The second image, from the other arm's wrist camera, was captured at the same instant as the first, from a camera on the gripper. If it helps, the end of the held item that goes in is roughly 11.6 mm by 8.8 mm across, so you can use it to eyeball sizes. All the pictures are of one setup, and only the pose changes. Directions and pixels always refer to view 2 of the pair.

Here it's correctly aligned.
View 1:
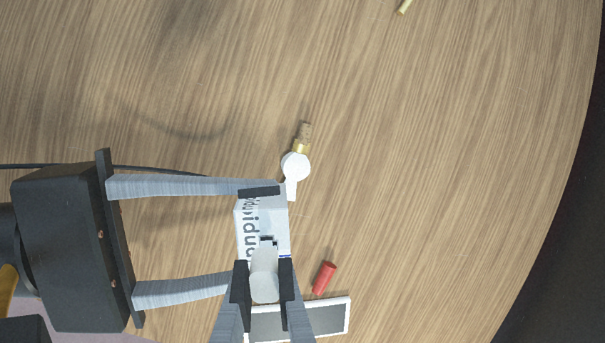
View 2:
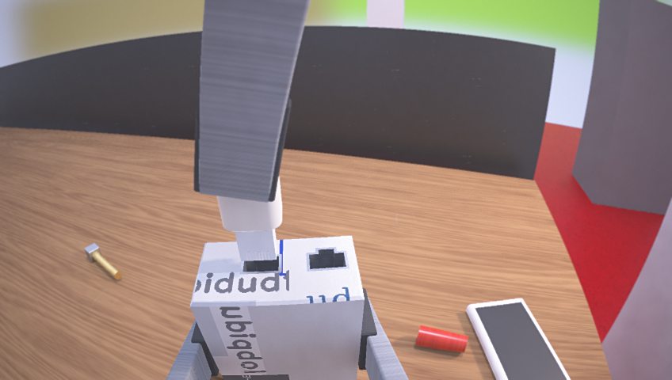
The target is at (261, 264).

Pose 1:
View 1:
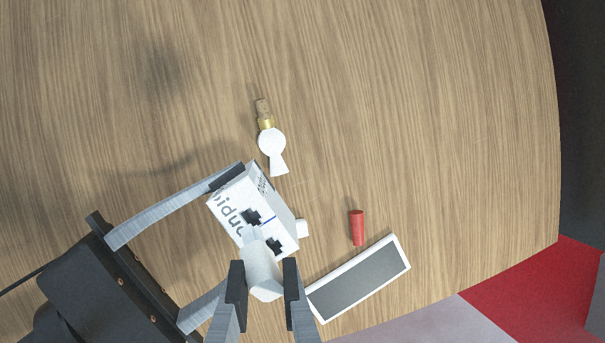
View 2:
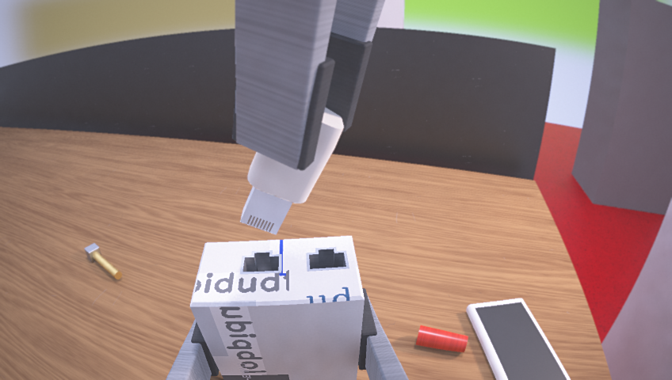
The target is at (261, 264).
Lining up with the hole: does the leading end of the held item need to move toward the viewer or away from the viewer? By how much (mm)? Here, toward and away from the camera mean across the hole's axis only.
0 mm
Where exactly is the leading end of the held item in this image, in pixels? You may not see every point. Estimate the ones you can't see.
(259, 222)
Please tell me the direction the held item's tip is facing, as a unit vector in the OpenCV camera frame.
[-0.45, 0.77, 0.45]

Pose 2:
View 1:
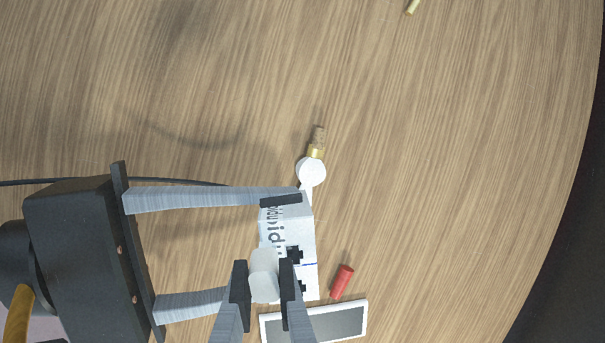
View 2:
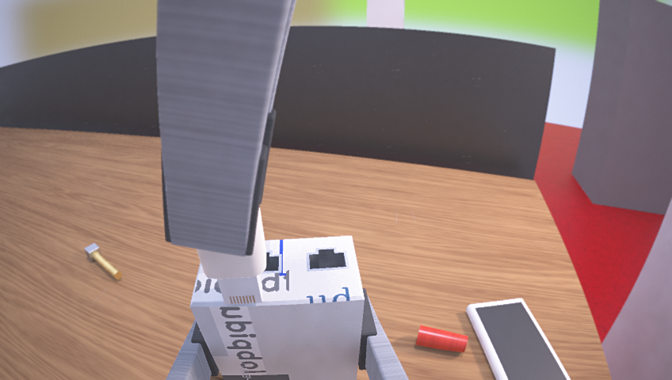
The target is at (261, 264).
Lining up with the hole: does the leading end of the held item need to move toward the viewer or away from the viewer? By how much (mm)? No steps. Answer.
Away, 13 mm
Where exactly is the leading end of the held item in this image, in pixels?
(244, 296)
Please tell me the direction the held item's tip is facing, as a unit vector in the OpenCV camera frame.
[0.00, 0.83, 0.55]

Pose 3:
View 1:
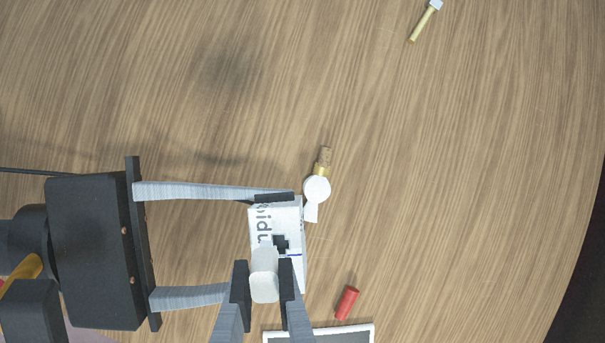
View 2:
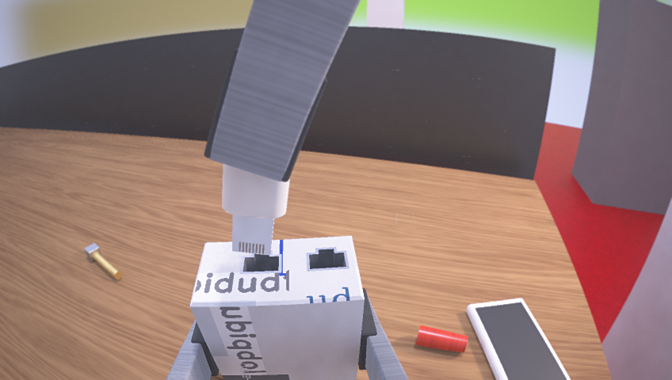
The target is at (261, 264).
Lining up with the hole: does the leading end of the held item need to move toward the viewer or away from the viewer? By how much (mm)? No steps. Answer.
Away, 5 mm
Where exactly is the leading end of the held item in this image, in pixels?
(252, 247)
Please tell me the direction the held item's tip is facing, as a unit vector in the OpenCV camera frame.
[-0.16, 0.88, 0.45]

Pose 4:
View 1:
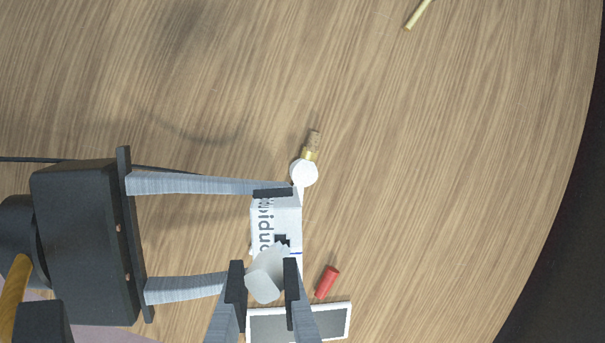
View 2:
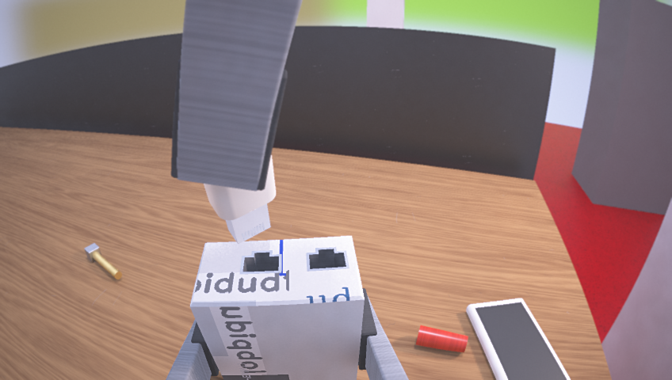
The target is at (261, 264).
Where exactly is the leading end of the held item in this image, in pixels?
(249, 229)
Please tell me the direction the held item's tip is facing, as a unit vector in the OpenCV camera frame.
[-0.04, 0.69, 0.72]
